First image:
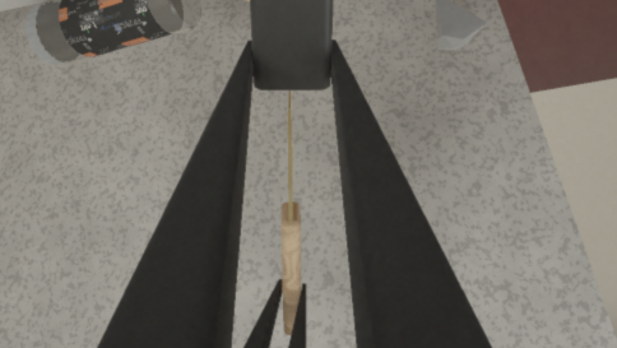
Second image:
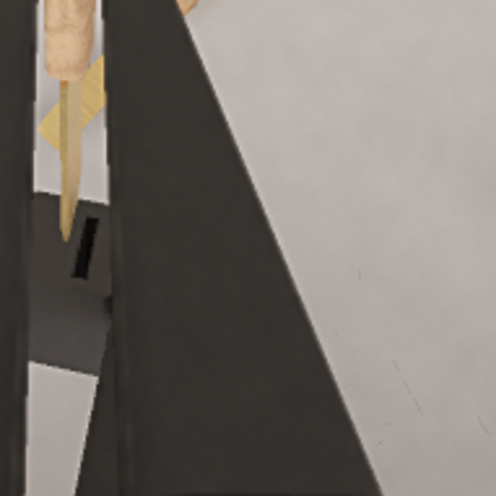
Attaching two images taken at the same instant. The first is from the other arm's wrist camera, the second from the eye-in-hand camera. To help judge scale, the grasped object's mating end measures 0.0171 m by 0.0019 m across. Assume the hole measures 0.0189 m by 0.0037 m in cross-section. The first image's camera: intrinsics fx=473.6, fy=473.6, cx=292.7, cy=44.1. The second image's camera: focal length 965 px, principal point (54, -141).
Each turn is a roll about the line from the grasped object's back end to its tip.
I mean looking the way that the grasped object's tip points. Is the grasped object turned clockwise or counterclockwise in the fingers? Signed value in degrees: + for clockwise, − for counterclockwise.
12

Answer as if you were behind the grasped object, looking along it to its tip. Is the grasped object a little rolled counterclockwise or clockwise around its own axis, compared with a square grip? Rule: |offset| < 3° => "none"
Clockwise

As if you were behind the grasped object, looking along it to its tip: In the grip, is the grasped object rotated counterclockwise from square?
No

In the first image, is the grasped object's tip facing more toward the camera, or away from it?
Toward
